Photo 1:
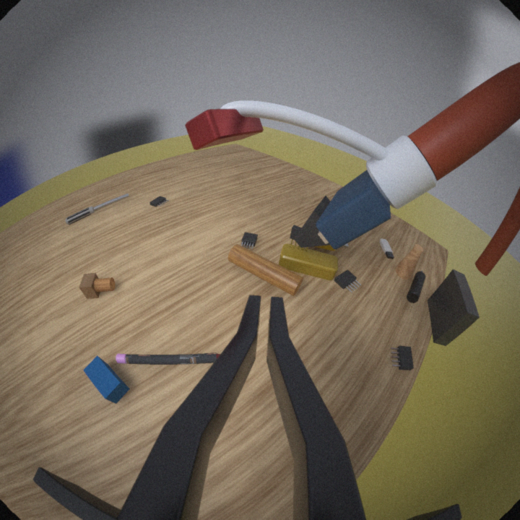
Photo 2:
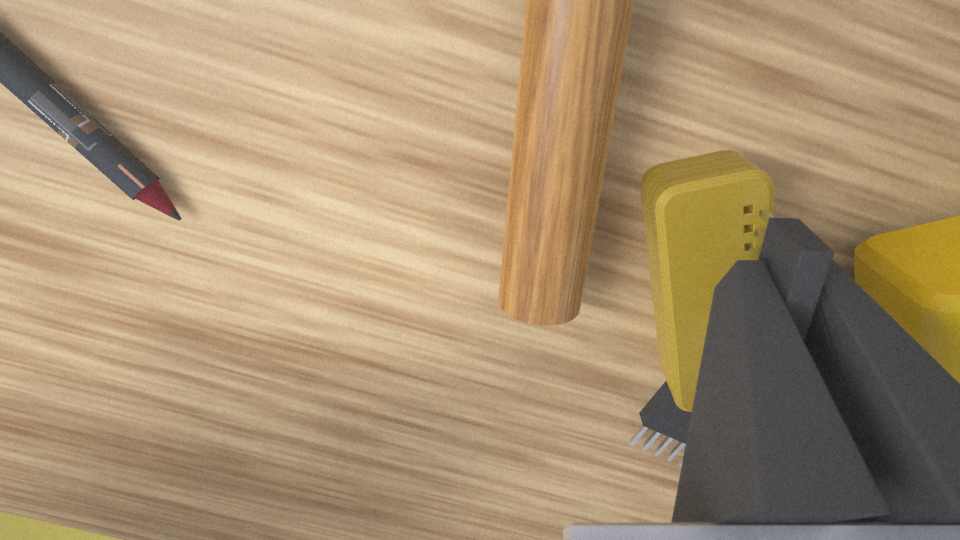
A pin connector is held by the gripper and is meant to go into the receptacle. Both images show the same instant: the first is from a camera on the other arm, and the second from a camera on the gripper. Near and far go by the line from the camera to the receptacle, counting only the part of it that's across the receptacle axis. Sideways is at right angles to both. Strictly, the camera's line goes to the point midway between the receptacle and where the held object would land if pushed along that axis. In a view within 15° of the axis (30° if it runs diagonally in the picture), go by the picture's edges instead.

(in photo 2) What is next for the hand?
Swing the pin connector's back end 2° right, pivoting on its leading end. Twist it 14° counterclockwise, as seen from its back end. Then slide it straight in.

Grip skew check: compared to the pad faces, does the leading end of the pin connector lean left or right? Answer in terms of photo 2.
Right

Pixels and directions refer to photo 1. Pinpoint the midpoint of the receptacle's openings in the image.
(298, 248)

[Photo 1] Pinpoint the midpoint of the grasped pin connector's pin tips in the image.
(298, 247)

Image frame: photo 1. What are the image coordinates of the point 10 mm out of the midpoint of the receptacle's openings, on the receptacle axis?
(300, 242)

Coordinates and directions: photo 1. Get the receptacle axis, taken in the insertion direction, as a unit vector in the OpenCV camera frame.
[-0.09, 0.72, 0.69]

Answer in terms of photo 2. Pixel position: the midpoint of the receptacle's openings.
(749, 247)

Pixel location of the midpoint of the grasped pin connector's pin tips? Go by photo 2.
(752, 250)

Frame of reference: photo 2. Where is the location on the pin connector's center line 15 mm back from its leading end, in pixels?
(775, 280)

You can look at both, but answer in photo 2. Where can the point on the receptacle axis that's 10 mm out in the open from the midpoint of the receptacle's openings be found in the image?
(766, 265)

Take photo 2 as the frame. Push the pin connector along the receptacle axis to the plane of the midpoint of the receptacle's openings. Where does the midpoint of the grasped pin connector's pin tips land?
(749, 247)

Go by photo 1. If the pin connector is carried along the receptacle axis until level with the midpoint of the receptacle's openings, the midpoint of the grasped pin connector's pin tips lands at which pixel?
(298, 248)
